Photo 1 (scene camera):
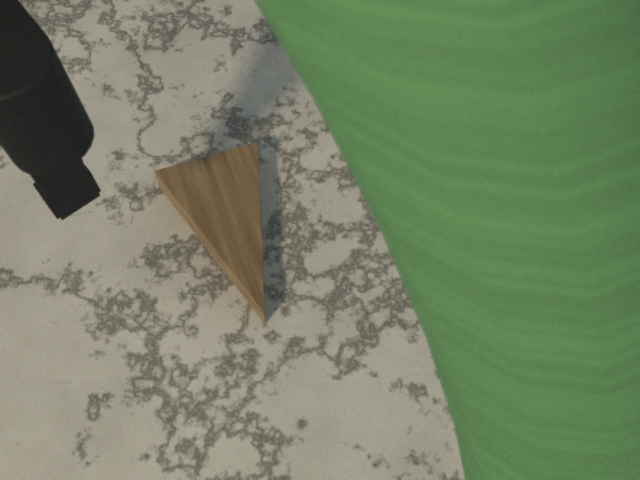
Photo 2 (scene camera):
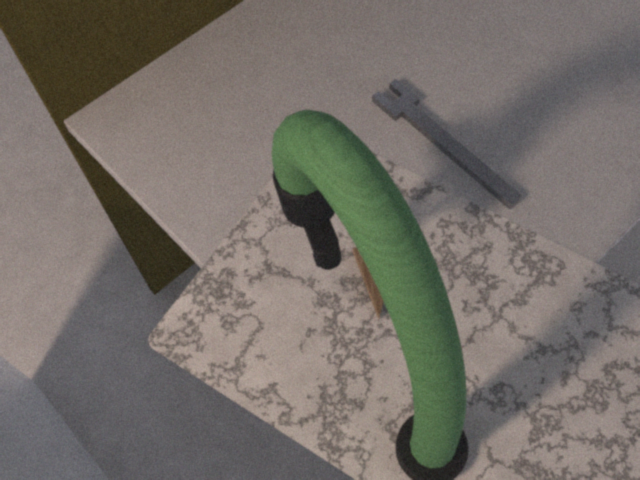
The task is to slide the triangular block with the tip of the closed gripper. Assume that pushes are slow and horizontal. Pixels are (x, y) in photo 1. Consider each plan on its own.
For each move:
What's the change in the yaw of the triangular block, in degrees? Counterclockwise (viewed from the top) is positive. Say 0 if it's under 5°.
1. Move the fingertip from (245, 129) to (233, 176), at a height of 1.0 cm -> 0
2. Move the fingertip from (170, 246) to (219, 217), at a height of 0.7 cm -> 0
